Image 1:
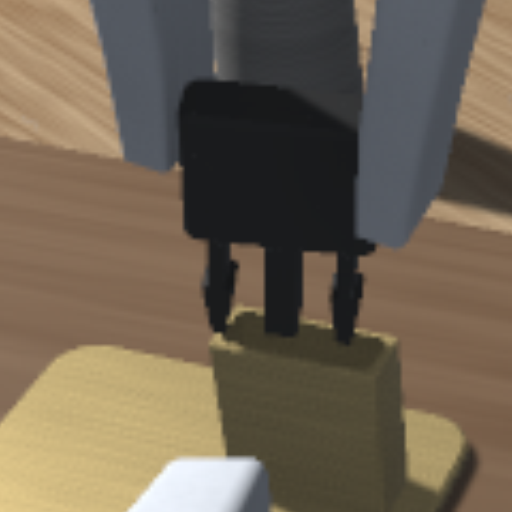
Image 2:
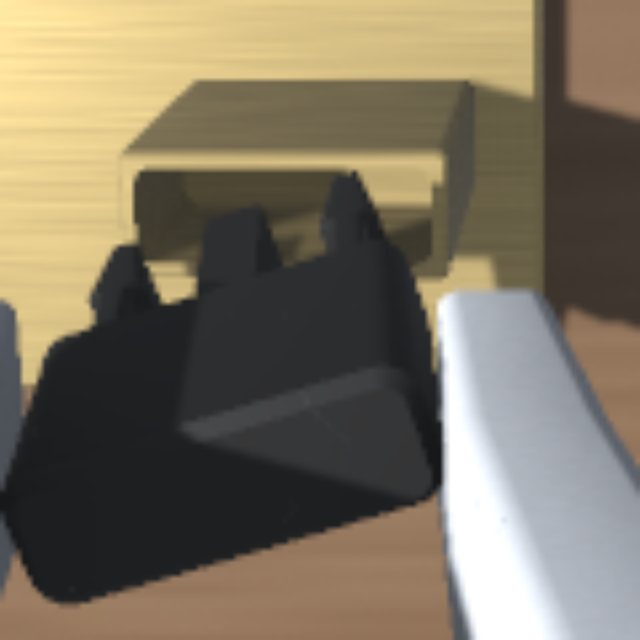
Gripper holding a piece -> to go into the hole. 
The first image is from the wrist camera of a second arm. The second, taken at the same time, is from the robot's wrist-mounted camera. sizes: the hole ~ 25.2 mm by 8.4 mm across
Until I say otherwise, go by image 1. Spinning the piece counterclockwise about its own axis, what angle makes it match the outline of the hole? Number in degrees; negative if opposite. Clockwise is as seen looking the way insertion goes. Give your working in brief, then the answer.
Across its tip, its midline runs from [214, 315] to [353, 329]
Matched to the hole, that would run from [219, 302] to [348, 342]
So it's rolled about 16° counterclockwise
Answer: -16
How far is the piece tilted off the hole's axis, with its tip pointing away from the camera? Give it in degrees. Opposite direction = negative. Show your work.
Tip at [284, 322]
30 mm back along its center line: [282, 174]
If it were straight, that would be at [264, 156]
The difference has a component of 16.4 px closer to the camera
At about 3.81 px/mm, that's 16.4 / 3.81 = 4.3 mm
Its back end leans asin(4.3 / 30) = 8° that way, so its tip points farther from the camera
Answer: +8
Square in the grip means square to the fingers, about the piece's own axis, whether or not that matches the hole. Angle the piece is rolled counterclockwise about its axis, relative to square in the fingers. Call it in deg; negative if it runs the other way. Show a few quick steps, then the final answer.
Across its tip, its midline runs from [214, 315] to [353, 329]
Square in the fingers, that would run from [220, 301] to [348, 343]
So it's rolled about 18° counterclockwise
Answer: +18
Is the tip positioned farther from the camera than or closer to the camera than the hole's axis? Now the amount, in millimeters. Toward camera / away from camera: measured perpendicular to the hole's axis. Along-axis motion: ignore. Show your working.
Image 1: tip at [284, 322], hole at [303, 340]
Image 2: tip at [247, 247], hole at [281, 216]
Let g be the gap along the axis, d the offset away from image 1's camera, and s the offset to the right in image 1
s ≈ -2.6 mm
In image 1 it looks 3.0 mm out along the axis: 0.79 g + 0.61 d = 3.0
In image 2 it looks -1.0 mm across the axis (right is positive): -0.87 d + 0.49 s = -1.0
Solving: g = 4.0 mm, d = -0.3 mm
Answer: closer, 0.3 mm
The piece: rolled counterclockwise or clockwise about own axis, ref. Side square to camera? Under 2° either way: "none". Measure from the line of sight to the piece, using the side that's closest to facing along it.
clockwise
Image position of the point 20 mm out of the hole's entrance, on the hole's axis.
[291, 234]
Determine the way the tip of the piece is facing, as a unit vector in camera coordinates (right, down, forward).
[-0.13, 0.66, 0.74]
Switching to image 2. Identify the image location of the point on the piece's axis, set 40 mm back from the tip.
[223, 477]
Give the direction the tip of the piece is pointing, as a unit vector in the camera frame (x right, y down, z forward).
[0.01, -0.37, 0.93]
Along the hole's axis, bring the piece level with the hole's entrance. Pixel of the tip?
[256, 233]
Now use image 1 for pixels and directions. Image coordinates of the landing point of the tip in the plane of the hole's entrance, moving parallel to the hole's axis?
[286, 343]
